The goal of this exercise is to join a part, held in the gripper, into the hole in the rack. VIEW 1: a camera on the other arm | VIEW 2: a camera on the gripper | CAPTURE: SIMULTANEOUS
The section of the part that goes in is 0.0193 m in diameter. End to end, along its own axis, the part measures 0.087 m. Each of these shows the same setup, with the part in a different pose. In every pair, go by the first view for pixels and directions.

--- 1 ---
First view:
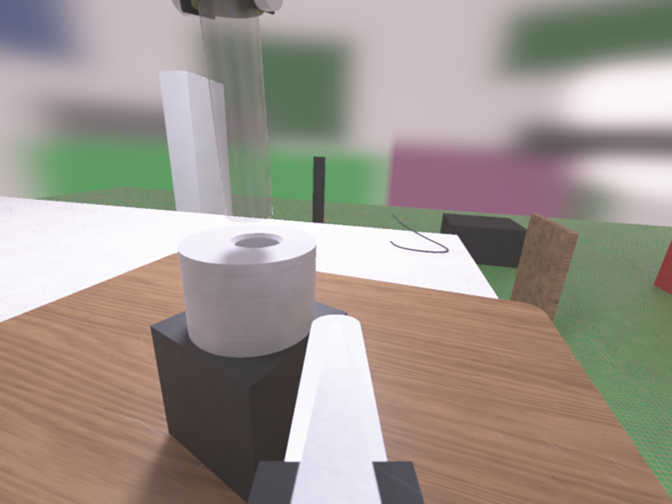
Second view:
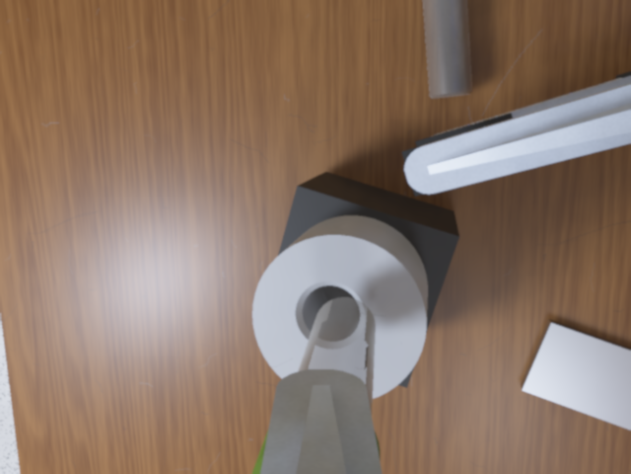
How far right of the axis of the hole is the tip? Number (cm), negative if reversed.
-0.26
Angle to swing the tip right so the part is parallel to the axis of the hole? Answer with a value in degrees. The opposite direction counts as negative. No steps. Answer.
-3
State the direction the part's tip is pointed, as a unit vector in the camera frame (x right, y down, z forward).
[-0.01, 0.92, 0.39]

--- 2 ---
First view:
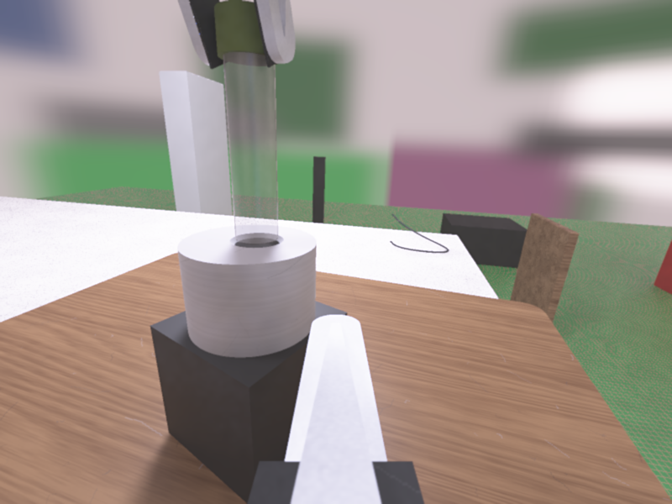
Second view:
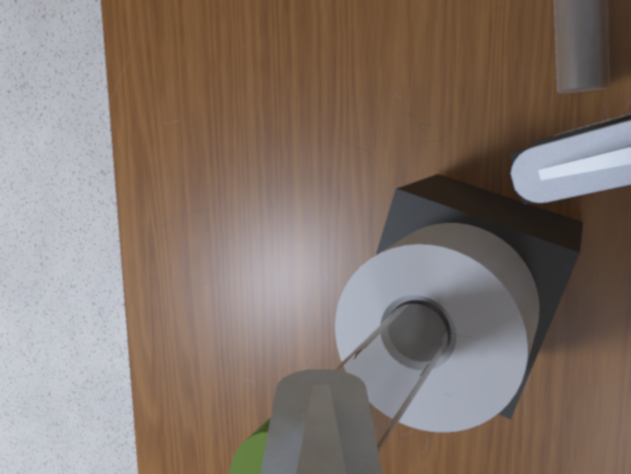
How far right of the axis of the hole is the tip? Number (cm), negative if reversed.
0.00
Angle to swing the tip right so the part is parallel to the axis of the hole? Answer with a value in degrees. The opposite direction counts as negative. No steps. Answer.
0
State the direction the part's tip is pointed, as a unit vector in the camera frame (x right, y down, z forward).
[-0.04, 0.95, 0.32]

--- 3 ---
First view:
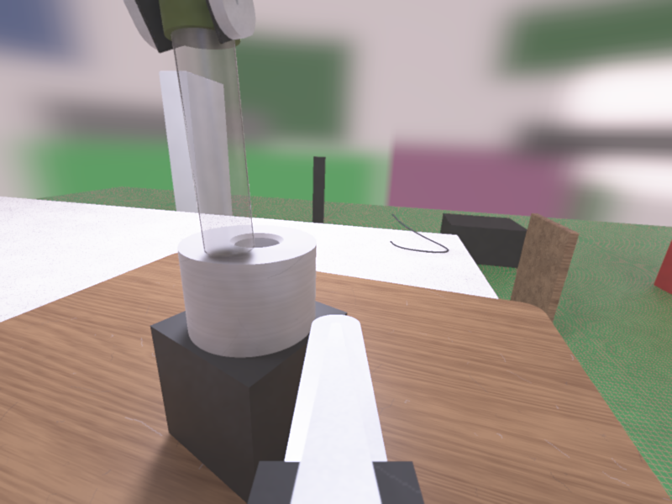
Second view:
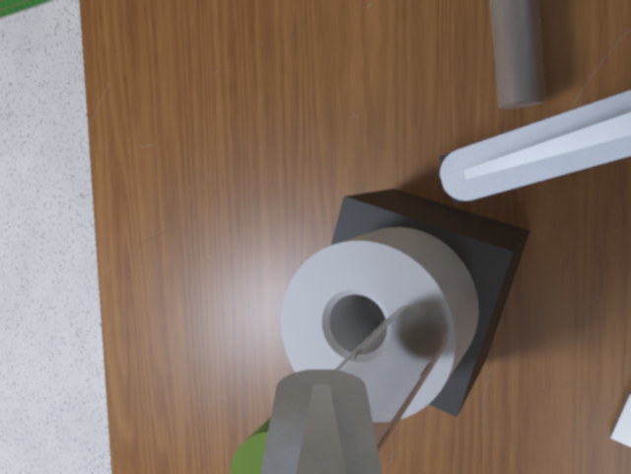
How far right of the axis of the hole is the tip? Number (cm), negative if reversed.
-1.13
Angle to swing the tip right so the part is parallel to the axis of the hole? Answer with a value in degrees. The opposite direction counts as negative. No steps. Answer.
-3
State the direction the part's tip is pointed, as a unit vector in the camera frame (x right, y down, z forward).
[0.02, 0.95, 0.31]

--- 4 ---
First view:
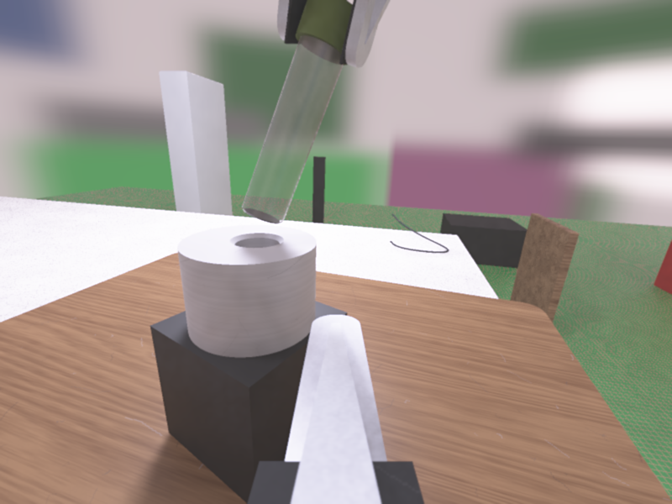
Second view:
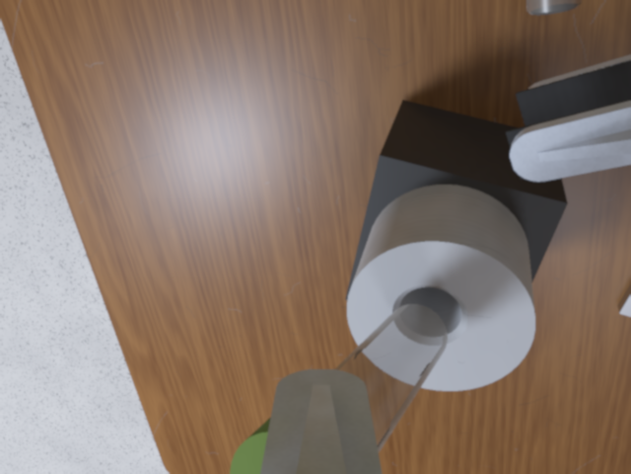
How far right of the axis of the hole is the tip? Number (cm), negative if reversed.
0.26
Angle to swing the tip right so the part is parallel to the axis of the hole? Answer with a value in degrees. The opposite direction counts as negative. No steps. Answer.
21
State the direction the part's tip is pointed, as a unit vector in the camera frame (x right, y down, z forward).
[-0.39, 0.89, 0.25]

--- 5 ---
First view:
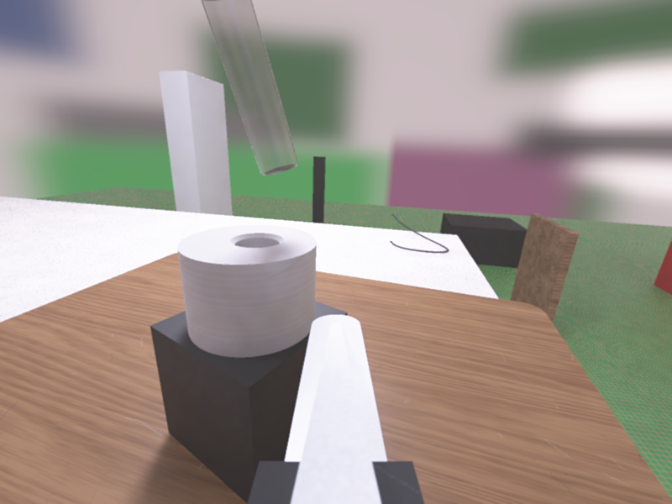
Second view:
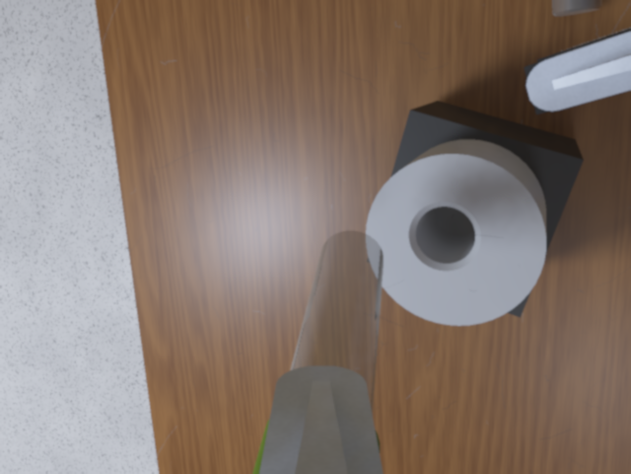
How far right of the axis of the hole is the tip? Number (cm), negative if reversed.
1.17
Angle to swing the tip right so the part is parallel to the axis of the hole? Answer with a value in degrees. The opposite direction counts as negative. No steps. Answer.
-17
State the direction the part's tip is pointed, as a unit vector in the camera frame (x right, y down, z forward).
[0.23, 0.87, 0.43]
